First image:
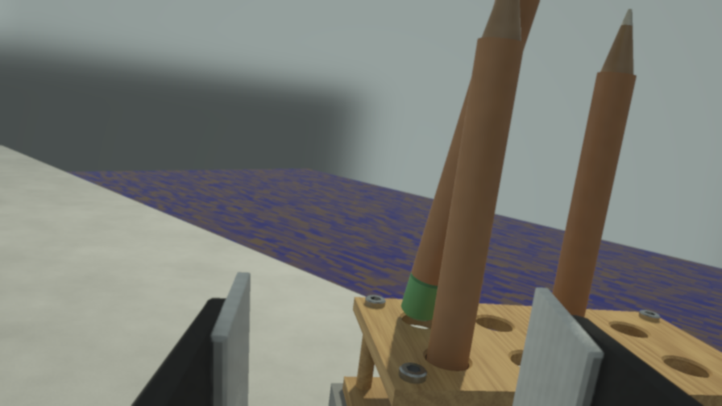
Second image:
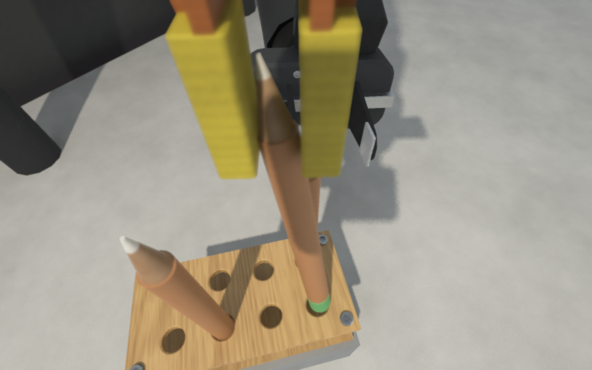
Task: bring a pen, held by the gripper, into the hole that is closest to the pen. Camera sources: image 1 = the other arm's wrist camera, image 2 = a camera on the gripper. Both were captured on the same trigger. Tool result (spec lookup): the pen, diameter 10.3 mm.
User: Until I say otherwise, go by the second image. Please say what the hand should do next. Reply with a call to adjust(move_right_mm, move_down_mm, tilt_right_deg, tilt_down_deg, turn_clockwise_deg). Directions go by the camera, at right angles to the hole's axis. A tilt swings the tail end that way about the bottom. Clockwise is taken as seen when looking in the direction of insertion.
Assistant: adjust(-1.4, 0.2, 7, 6, 0)

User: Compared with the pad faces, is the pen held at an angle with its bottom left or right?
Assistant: Right
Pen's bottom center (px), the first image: [417, 313]
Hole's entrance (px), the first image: [420, 319]
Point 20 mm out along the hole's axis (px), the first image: [430, 253]
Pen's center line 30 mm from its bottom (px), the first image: [447, 219]
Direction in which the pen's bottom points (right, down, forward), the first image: [-0.25, 0.93, 0.29]
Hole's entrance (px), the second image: [317, 303]
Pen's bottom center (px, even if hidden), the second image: [320, 302]
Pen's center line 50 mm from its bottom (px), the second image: [306, 249]
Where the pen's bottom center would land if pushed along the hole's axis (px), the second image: [319, 303]
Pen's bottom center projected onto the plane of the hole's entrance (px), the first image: [416, 319]
